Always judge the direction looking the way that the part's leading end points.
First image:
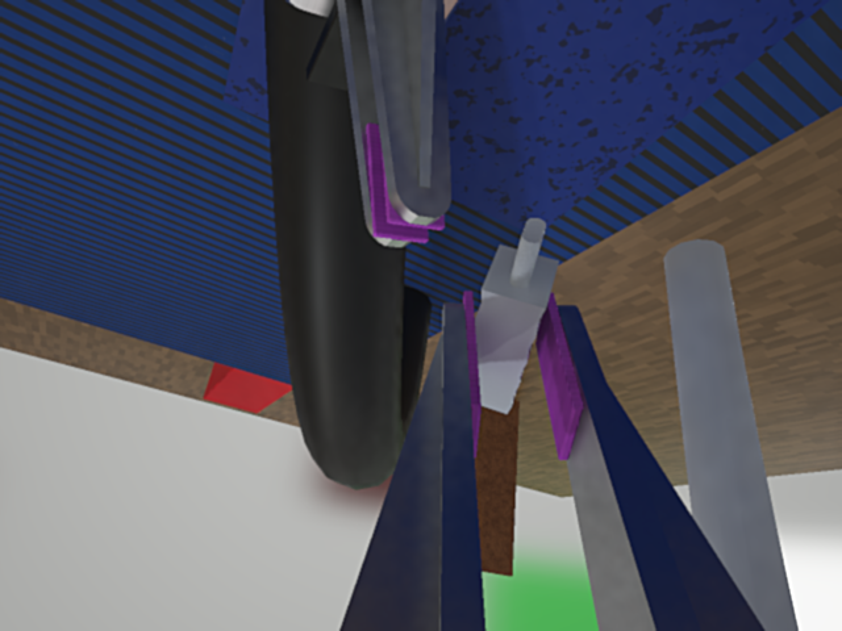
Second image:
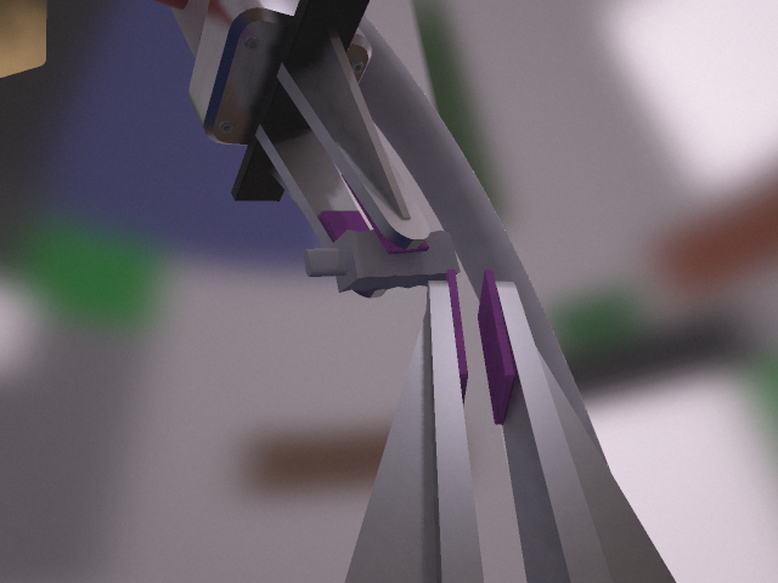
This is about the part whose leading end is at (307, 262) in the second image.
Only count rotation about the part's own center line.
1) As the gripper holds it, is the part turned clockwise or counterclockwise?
counterclockwise

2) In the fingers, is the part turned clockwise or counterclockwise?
counterclockwise

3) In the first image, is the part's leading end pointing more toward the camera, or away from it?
toward
